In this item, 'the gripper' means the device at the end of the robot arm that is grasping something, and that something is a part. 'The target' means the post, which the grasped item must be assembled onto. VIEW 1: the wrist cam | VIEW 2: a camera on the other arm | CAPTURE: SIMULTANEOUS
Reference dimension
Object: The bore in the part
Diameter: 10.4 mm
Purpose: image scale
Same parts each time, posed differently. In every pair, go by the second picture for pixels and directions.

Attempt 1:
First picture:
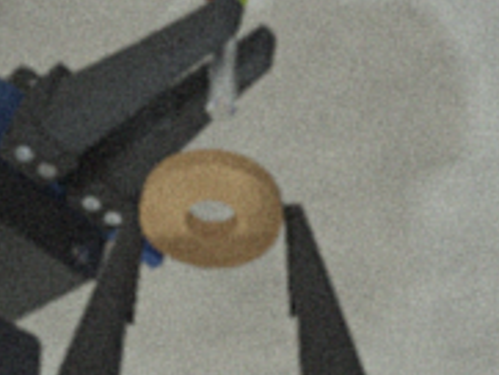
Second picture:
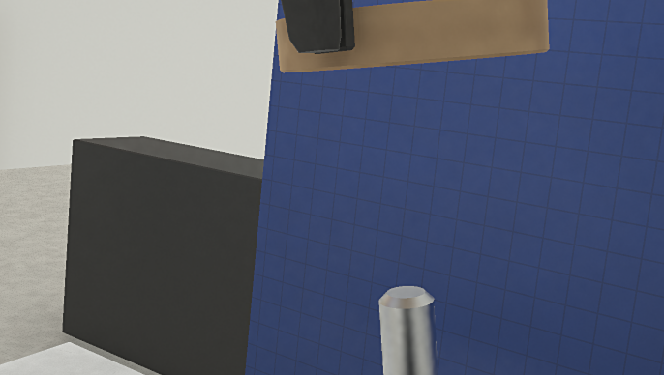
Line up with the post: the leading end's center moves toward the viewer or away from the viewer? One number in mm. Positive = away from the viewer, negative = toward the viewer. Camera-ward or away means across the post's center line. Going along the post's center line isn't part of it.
3.4
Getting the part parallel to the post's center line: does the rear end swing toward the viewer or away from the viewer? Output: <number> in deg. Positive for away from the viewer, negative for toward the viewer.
2
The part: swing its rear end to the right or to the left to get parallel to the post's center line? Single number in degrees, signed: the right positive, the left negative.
1
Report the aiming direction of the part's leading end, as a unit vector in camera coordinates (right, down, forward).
[0.08, 0.99, 0.13]

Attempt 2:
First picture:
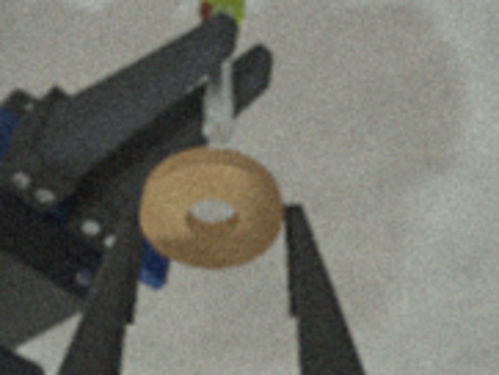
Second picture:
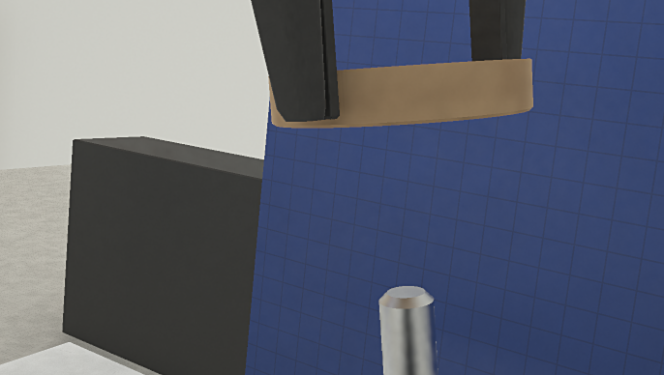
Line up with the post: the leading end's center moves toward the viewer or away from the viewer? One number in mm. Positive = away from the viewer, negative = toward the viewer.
1.9
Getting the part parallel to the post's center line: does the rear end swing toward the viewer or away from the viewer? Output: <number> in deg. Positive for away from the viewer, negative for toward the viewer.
0
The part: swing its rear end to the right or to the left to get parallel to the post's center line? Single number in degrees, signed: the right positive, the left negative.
0
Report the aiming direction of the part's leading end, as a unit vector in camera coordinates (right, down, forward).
[0.07, 0.99, 0.10]

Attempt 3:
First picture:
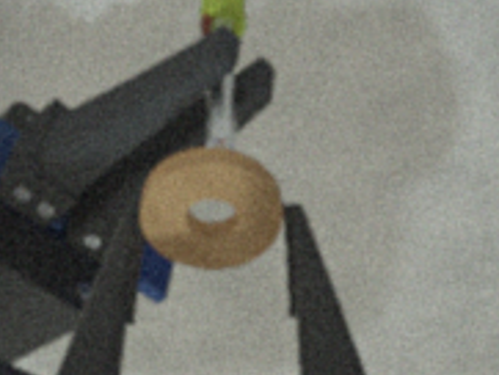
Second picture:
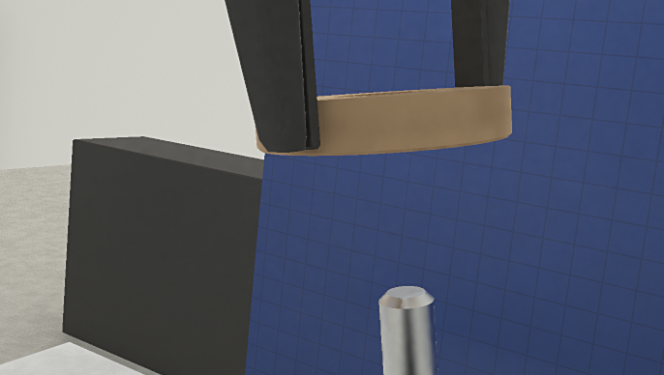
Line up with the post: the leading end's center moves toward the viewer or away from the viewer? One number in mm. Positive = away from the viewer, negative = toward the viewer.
0.6
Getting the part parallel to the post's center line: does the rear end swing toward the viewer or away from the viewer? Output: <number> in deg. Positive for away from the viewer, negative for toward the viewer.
0
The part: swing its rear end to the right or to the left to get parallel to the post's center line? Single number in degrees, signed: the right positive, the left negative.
0
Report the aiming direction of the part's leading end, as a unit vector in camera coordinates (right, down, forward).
[0.07, 0.99, 0.10]
